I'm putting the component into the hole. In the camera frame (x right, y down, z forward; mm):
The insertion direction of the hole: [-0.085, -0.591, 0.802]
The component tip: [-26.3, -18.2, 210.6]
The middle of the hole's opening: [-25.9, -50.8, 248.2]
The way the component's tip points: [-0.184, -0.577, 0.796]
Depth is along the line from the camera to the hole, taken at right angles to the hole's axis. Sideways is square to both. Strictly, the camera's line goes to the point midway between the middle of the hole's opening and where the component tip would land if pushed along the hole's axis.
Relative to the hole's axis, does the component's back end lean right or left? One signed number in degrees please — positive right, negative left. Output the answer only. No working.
+6
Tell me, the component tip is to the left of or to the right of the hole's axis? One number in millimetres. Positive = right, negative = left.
-4.3
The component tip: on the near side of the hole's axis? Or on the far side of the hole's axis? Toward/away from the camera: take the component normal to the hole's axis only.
far side
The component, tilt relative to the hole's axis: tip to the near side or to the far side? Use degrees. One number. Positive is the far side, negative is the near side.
+1
